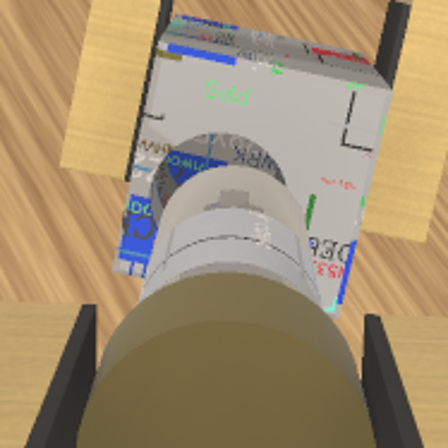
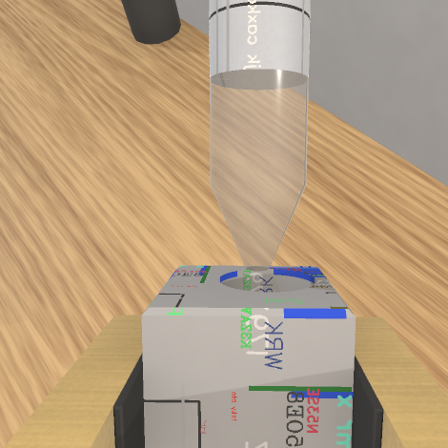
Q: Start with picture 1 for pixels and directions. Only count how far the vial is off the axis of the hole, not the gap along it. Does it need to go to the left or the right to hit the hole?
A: left
